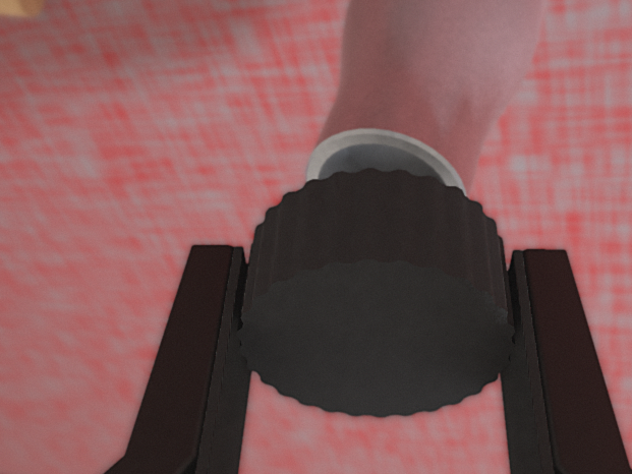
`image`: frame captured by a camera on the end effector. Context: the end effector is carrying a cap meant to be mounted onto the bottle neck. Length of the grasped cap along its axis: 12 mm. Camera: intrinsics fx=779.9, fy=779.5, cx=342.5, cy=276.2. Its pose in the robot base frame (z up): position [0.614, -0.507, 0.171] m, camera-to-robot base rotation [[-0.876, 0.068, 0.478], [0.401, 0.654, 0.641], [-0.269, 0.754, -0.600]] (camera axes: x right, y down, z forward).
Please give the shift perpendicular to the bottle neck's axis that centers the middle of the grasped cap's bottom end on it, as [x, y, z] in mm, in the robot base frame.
[4.8, 3.8, 0.0]
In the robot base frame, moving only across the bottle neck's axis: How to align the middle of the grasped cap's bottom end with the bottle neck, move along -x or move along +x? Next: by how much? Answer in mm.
5 mm +x
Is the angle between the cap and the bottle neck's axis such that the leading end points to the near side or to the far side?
Far side
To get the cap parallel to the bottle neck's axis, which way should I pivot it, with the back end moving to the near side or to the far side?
Far side
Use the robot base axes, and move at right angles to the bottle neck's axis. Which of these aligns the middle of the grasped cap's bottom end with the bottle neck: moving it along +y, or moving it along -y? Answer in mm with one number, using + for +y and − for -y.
4
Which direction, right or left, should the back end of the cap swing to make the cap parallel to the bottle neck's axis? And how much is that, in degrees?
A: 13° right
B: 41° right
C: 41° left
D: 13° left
D
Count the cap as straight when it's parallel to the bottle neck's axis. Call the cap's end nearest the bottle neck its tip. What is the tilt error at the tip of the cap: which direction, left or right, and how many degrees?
Left, 13°
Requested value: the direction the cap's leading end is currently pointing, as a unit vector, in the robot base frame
[0.22, -0.08, -0.97]
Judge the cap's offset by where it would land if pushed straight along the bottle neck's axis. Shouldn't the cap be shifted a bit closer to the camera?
No
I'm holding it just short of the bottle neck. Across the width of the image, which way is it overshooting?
To the right.
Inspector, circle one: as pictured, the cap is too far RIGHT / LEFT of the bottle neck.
Right
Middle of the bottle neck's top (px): (383, 196)
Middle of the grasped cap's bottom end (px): (376, 261)
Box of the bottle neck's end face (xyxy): [306, 133, 462, 251]
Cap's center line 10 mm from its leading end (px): (375, 332)
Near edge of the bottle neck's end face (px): (402, 139)
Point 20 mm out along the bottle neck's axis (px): (343, 313)
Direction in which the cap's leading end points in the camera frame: [0.04, -0.77, 0.64]
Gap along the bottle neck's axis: 16 mm
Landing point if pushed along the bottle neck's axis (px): (406, 171)
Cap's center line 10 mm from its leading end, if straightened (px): (353, 330)
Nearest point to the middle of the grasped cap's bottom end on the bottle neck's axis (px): (352, 285)
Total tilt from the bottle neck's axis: 13°
